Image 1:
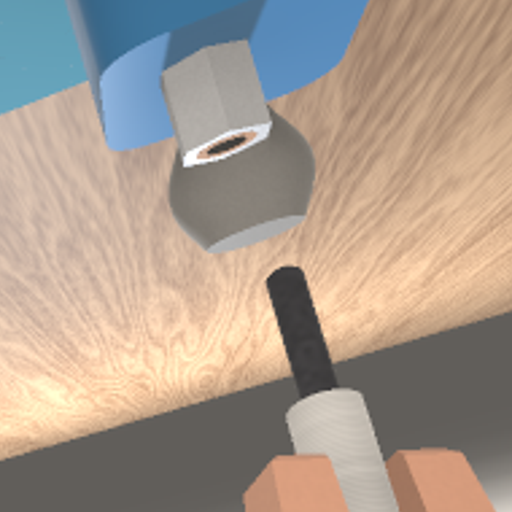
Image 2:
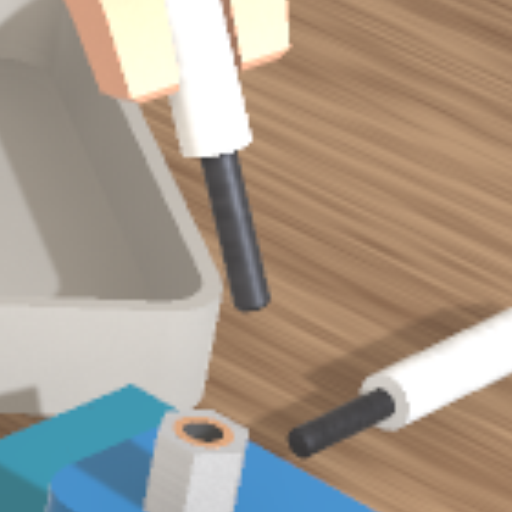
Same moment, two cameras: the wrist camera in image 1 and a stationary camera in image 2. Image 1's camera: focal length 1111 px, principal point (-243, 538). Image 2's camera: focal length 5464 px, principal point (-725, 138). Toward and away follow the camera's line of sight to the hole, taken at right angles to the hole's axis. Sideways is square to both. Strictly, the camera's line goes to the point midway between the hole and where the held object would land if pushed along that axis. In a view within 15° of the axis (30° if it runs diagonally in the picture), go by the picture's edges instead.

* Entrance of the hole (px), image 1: (226, 145)
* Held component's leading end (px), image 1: (283, 273)
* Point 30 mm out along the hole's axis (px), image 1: (301, 399)
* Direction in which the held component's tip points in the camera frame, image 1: [-0.04, -0.90, 0.43]
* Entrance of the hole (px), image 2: (203, 431)
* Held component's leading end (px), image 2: (253, 308)
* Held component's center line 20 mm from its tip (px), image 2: (212, 129)
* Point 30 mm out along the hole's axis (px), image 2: (250, 187)
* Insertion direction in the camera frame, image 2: [-0.09, 0.88, 0.46]
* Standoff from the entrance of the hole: 16 mm
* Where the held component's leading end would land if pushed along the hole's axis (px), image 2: (229, 433)
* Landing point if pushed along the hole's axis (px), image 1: (244, 143)

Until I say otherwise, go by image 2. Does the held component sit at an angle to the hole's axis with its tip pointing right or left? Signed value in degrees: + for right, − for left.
23

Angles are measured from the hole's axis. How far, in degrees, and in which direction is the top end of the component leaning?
23° to the left

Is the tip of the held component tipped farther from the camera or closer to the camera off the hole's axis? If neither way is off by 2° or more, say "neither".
Closer

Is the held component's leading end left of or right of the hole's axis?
Right
